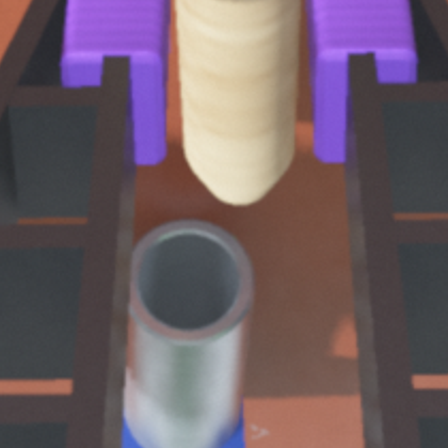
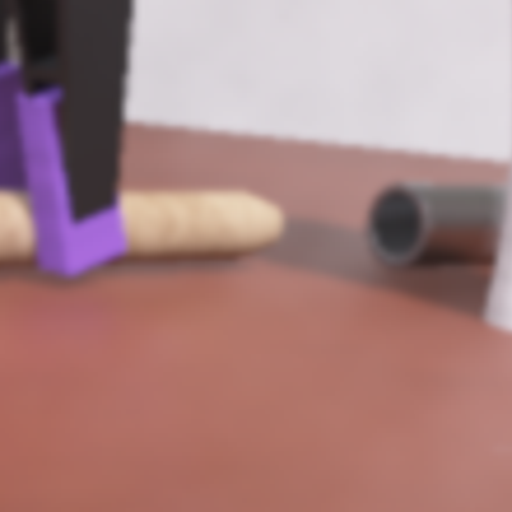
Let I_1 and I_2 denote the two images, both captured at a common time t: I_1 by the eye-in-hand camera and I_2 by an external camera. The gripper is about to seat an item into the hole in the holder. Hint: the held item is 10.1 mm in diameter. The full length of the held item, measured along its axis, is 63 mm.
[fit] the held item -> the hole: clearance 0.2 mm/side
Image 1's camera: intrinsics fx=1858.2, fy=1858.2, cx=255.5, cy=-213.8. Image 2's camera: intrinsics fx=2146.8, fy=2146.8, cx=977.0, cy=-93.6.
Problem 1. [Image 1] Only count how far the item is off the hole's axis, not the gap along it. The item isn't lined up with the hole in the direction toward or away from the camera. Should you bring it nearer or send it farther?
Nearer

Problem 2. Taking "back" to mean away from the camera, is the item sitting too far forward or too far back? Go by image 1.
too far back

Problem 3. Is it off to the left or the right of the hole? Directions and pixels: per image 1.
right

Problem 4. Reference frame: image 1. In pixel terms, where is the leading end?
(240, 171)

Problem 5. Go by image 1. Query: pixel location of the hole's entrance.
(188, 279)

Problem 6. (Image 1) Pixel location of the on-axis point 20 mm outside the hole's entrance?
(192, 194)

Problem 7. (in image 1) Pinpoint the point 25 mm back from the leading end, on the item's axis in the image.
(238, 36)

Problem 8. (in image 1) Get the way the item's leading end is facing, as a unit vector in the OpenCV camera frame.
[0.00, 0.61, 0.79]

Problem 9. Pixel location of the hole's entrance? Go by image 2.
(395, 224)

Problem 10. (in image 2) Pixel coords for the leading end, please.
(265, 225)

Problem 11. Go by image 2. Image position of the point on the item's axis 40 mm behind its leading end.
(55, 229)

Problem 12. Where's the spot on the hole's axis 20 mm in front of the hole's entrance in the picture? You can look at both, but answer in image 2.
(304, 225)

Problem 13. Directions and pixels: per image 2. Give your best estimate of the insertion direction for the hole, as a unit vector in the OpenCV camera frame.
[0.47, 0.12, 0.87]

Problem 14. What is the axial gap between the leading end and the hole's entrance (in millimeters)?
23.8 mm

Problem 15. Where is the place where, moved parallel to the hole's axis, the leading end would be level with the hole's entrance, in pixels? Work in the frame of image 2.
(375, 224)

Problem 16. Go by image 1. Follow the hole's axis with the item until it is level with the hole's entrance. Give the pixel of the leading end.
(230, 274)

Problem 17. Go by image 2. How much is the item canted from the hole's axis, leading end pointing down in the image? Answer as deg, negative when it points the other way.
0
